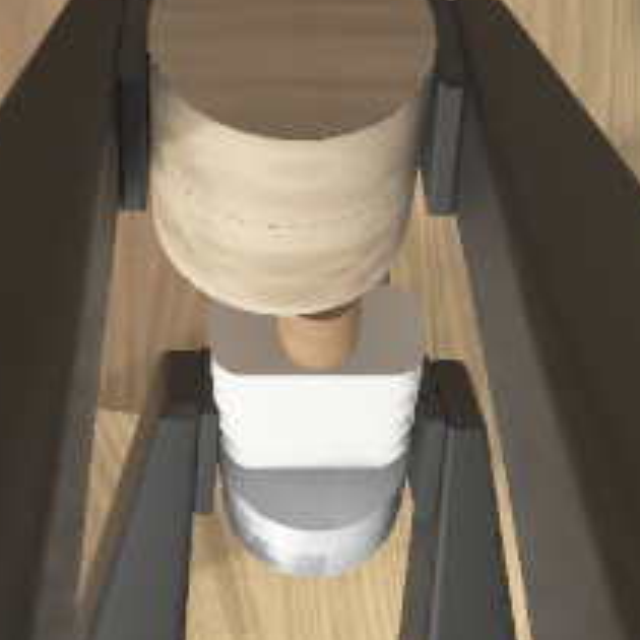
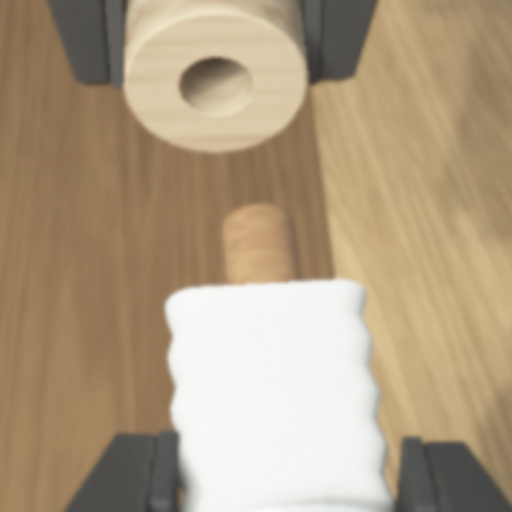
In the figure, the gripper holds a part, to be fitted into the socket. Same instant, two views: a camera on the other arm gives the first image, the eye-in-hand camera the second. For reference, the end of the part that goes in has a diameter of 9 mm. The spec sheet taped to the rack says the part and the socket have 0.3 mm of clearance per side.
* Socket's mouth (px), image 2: (216, 87)
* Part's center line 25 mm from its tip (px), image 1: (315, 376)
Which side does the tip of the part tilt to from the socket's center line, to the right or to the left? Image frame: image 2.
Left
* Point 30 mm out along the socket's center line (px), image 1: (270, 380)
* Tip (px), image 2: (258, 224)
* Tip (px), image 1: (319, 281)
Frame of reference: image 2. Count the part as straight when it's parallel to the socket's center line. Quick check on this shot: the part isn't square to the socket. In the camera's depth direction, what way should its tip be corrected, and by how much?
Away from the camera, 9°
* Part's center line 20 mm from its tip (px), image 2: (272, 368)
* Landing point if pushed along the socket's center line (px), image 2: (252, 116)
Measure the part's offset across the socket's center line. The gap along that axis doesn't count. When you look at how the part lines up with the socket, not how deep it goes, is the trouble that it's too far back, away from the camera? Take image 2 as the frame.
Yes
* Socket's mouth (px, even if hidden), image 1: (281, 205)
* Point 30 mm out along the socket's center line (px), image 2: (222, 262)
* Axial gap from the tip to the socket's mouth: 0.0194 m
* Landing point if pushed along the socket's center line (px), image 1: (330, 162)
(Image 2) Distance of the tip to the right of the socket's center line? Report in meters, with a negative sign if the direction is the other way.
+0.0046
